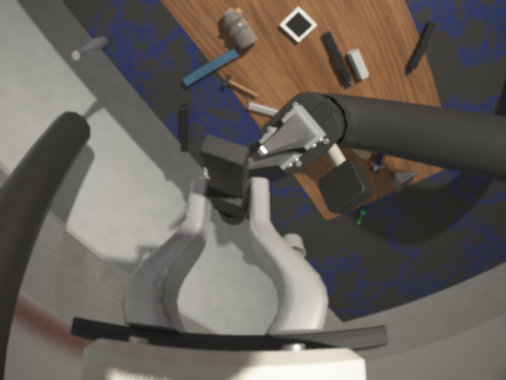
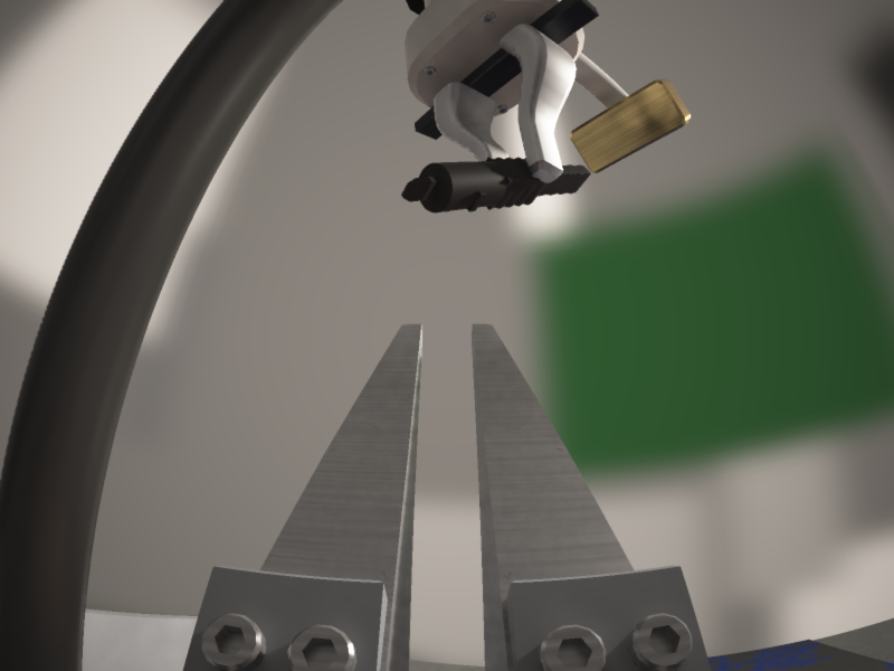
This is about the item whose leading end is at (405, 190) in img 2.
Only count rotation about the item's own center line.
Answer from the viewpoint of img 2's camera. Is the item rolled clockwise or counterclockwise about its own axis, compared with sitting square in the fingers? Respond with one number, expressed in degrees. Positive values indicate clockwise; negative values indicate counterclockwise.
-20

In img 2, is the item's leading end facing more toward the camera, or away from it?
toward
